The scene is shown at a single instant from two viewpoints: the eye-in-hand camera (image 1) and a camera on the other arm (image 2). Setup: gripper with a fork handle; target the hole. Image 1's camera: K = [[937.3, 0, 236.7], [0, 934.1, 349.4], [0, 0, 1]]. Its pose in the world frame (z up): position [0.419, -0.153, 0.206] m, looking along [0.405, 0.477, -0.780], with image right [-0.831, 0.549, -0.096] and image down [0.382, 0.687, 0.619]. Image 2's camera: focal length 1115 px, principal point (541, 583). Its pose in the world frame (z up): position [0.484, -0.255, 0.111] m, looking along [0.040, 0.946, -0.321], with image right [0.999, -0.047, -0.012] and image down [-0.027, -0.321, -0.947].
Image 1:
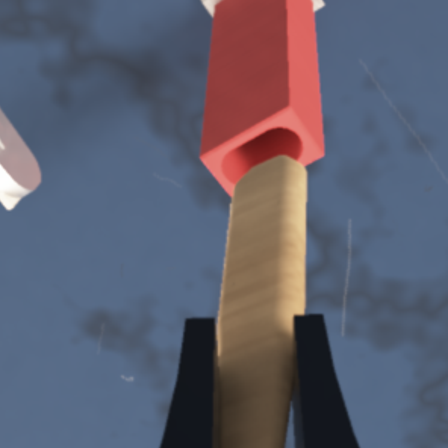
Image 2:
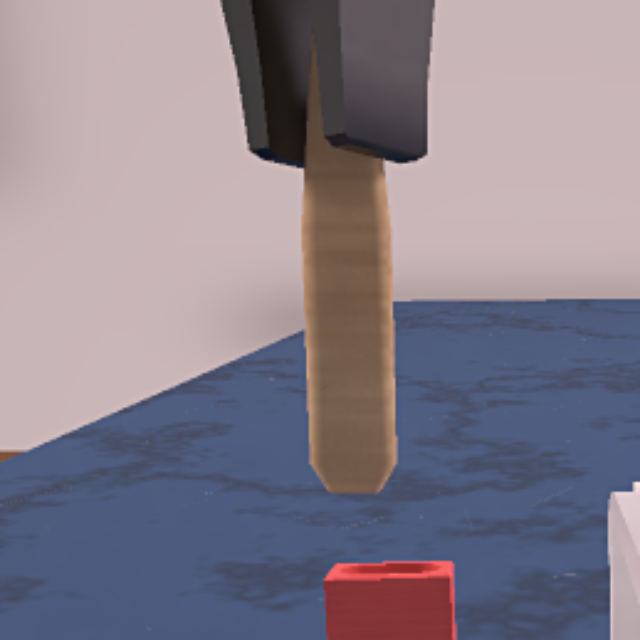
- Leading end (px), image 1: (270, 169)
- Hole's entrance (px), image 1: (261, 157)
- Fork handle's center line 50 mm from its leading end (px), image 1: (255, 401)
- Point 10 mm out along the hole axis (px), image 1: (261, 191)
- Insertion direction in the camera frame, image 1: [0.03, -0.70, 0.71]
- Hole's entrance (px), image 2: (390, 568)
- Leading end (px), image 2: (354, 491)
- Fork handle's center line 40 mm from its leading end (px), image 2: (345, 195)
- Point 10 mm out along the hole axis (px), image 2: (387, 501)
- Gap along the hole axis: 12.1 mm
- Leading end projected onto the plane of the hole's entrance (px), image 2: (358, 574)
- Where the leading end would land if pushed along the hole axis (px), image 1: (270, 128)
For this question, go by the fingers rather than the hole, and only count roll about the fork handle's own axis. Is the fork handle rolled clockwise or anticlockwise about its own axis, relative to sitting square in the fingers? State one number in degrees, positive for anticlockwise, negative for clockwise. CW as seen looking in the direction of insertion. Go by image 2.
28
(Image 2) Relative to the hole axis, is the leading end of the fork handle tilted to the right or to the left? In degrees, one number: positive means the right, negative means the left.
-1
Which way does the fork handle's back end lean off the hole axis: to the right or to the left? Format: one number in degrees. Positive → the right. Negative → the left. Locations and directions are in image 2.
1
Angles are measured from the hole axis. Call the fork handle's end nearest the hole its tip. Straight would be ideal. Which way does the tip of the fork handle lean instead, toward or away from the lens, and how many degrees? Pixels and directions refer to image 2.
Away from the lens, 2°
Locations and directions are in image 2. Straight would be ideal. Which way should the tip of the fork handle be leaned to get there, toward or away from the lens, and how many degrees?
Toward the lens, 2°
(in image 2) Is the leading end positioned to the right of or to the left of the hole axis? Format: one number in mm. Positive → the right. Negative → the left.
-4.6
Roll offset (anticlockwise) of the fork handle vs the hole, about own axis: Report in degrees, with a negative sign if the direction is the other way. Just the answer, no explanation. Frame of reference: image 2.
-4
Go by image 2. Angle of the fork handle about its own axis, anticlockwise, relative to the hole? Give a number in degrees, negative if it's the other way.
-4
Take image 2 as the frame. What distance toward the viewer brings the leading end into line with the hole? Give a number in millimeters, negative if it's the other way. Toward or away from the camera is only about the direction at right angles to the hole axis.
-3.5
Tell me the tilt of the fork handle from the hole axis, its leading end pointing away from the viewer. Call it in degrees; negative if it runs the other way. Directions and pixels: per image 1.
1
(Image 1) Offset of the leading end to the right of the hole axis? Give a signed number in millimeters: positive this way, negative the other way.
1.4
